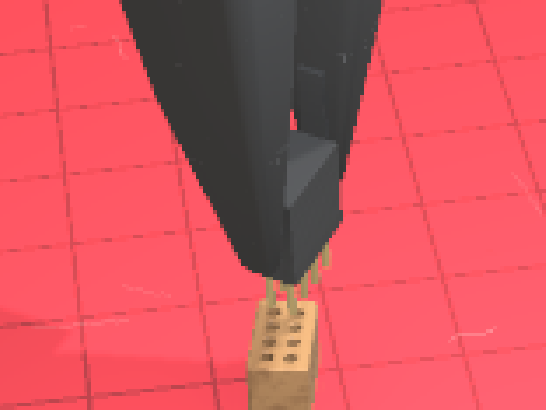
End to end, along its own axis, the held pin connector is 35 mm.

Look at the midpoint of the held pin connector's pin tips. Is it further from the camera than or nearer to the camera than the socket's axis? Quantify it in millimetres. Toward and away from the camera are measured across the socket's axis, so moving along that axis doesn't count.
further, 1.4 mm
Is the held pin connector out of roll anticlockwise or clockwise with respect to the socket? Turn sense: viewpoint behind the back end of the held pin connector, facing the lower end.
clockwise
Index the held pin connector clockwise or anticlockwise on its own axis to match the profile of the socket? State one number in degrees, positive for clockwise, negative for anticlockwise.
-23
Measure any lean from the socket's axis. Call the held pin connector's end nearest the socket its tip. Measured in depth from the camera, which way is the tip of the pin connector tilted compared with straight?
Away from the camera
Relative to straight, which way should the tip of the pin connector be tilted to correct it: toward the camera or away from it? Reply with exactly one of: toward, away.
toward
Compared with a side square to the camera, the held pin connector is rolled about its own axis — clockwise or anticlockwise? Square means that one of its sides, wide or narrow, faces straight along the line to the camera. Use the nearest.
clockwise
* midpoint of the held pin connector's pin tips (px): (299, 284)
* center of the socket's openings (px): (282, 334)
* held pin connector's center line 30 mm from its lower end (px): (291, 183)
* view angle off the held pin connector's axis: 44 degrees
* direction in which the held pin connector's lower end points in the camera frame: [0.11, 0.69, 0.72]
